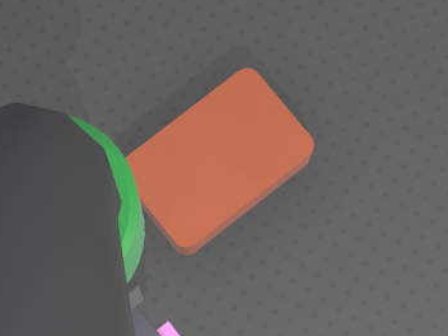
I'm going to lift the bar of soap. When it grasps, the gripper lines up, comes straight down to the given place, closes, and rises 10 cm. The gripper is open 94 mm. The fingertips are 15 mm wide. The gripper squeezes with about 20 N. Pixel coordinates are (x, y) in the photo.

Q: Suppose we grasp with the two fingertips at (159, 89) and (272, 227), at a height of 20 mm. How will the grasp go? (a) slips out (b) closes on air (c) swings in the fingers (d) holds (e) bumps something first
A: d
